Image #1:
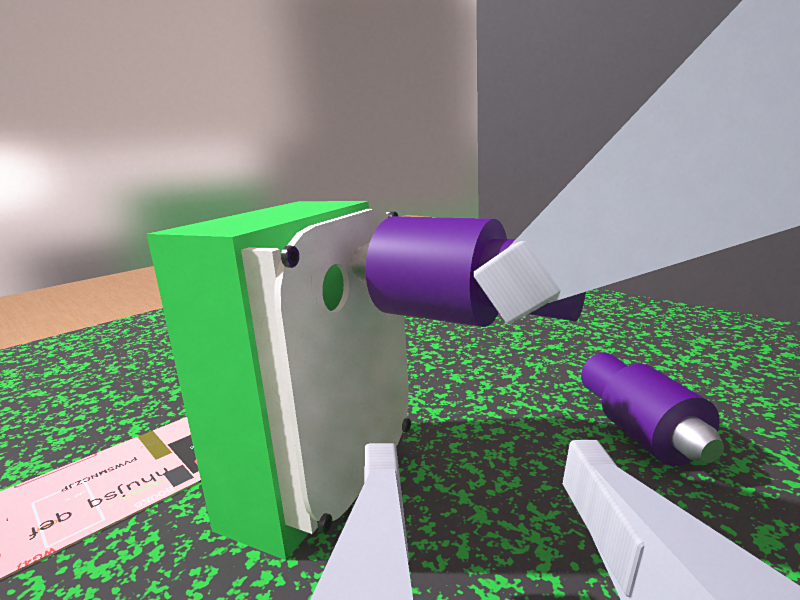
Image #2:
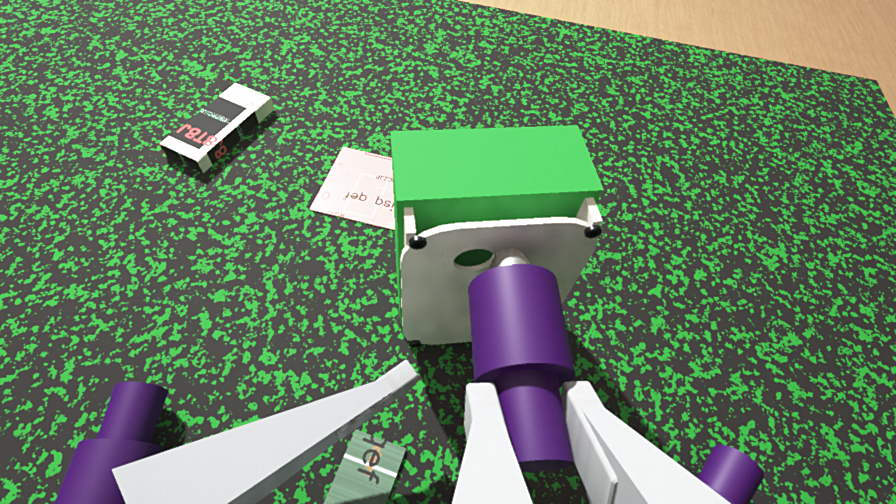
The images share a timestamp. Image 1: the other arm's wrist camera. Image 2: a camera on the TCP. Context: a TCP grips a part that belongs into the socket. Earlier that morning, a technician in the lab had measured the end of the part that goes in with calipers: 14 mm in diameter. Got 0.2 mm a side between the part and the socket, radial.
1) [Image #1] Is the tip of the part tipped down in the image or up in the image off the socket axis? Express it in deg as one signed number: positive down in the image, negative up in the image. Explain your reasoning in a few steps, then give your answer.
Tip at x=360, y=262
30 mm back along its center line: x=447, y=269
If it were straight, that would be at x=451, y=267
The difference has a component of 2.5 px down in the image
At about 3.55 px/mm, that's 2.5 / 3.55 = 0.7 mm
Its tail end leans asin(0.7 / 30) = 1° that way, so its tip points up in the image
Answer: -1
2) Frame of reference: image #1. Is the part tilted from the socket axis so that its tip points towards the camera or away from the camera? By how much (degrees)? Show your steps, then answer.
If it were straight, the part would be seen about 60° from end-on
It's seen about 55° from end-on
Its tail end leans 60 - 55 = 5° towards the camera, so its tip points away from the camera
Answer: Away, 5°
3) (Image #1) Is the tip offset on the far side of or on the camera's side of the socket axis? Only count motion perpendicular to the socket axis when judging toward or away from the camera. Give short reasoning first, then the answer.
Image #1: tip at x=360, y=262, socket at x=336, y=288
Image #2: tip at x=508, y=255, socket at x=473, y=260
Let g be the gap along the axis, d the offset away from image #1's camera, and s the offset downward in image #1
s ≈ -8.2 mm
In image #1 it looks 6.7 mm out along the axis: 0.84 g + 0.54 d + 0.02 s = 6.7
In image #2 it looks 11.7 mm across the axis (right is positive): 0.87 d - 0.49 s = 11.7
Solving: g = 2.5 mm, d = 8.8 mm
Answer: Far side
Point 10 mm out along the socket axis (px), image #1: x=365, y=290
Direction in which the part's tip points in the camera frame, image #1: [-0.85, -0.11, 0.51]
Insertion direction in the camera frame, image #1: [-0.90, -0.08, 0.43]
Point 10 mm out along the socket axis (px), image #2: x=478, y=285
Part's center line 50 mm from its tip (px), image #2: x=527, y=405
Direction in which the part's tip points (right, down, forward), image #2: [-0.04, -0.83, 0.55]
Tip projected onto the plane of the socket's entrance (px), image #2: x=506, y=250
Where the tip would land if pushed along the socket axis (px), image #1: x=353, y=262
